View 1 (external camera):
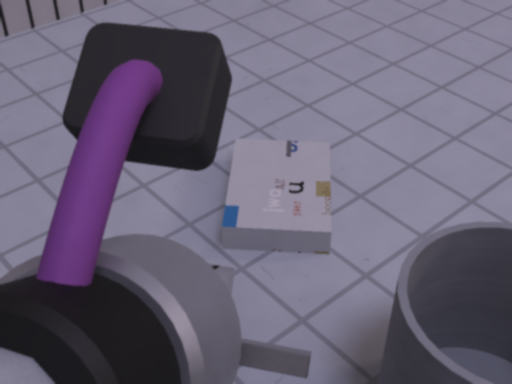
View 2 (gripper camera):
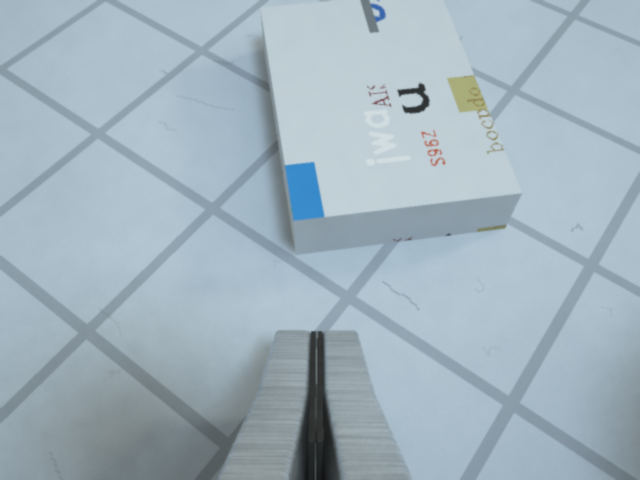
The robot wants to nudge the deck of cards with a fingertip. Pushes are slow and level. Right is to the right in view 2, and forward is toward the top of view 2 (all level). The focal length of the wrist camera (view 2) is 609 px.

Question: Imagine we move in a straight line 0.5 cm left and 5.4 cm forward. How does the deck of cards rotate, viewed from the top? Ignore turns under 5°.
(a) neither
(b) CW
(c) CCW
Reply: b

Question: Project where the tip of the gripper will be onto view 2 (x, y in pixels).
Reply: (299, 187)

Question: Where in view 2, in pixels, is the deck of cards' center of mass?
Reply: (374, 110)

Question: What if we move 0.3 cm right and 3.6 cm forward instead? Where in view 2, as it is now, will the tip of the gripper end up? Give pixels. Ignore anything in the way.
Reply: (330, 241)
